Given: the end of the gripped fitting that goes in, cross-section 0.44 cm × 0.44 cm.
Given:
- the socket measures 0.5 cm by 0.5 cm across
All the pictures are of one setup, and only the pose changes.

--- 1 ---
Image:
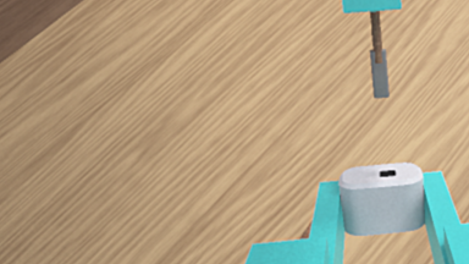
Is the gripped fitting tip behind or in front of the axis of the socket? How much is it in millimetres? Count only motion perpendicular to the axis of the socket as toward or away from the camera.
0.0 mm
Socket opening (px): (387, 173)

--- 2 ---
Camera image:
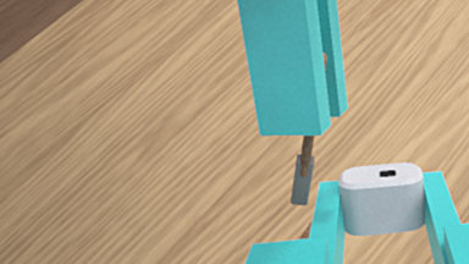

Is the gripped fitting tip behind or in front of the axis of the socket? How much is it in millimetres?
12.6 mm in front
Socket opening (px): (387, 173)
